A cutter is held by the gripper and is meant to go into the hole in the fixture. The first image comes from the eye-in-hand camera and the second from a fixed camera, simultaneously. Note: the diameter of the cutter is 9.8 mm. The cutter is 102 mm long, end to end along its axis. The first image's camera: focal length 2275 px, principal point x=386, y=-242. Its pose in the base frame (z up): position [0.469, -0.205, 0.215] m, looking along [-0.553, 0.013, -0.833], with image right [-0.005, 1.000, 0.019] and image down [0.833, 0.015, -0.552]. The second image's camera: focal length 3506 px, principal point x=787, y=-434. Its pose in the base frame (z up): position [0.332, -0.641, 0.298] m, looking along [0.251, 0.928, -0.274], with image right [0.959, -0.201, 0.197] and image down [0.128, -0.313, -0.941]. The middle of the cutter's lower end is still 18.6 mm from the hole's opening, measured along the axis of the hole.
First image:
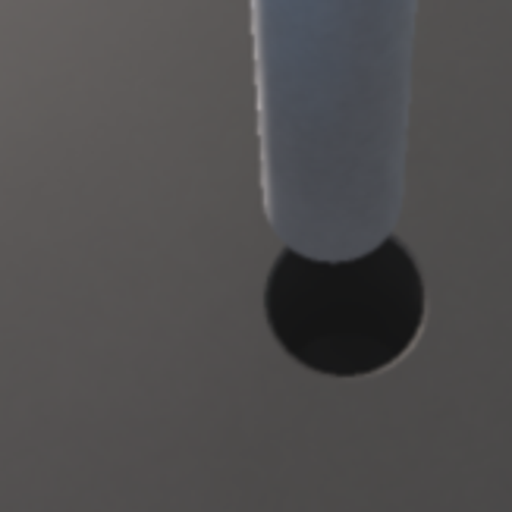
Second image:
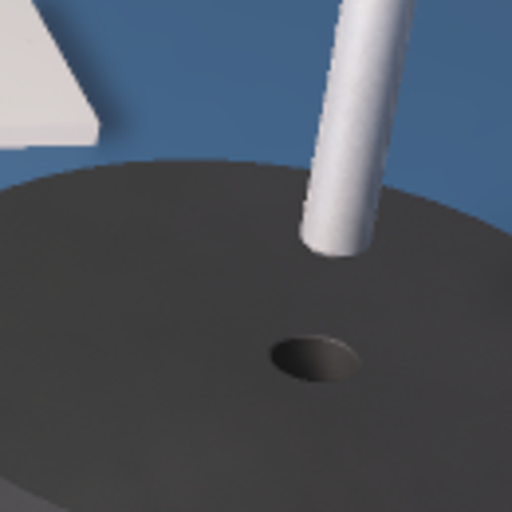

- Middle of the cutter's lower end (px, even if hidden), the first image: x=333, y=200
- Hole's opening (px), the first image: x=346, y=298
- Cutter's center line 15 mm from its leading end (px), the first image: x=333, y=111
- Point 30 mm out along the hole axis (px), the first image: x=349, y=139
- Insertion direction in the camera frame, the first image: [-0.02, 0.55, 0.83]
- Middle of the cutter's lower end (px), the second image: x=334, y=244
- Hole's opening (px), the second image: x=314, y=358
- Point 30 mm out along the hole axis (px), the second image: x=349, y=167
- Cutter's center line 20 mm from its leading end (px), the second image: x=358, y=114
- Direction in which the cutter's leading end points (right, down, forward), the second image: [-0.20, 0.94, 0.27]
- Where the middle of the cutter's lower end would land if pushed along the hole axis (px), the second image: x=313, y=362
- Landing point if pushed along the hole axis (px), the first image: x=333, y=294
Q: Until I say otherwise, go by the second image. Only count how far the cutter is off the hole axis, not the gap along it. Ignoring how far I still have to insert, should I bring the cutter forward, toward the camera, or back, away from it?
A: I should bring it back.
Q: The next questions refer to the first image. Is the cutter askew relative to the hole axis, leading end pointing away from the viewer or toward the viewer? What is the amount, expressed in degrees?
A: 0.1° away
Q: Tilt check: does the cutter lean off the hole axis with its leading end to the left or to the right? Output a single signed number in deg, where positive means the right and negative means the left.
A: -0.1
